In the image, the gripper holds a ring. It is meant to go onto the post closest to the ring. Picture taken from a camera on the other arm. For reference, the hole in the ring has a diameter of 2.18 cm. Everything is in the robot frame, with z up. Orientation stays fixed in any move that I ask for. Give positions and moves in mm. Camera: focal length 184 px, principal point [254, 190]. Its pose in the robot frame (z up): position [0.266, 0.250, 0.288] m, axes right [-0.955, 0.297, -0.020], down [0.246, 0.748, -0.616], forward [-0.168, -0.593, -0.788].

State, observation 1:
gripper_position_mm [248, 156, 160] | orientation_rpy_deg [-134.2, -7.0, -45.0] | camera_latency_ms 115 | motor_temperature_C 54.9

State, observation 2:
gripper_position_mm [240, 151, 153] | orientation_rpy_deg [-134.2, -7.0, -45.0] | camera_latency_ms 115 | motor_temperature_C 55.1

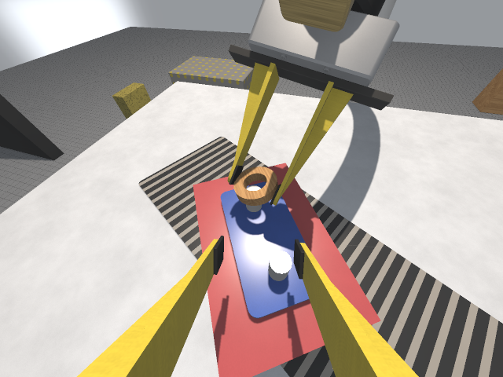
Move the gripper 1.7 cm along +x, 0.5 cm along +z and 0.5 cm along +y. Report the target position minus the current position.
[17, 5, 5]

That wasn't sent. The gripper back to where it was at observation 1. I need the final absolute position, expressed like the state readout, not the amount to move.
[248, 156, 160]

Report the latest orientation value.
[-134.2, -7.0, -45.0]

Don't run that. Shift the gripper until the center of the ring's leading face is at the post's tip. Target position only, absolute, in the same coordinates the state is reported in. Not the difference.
[244, 150, 149]
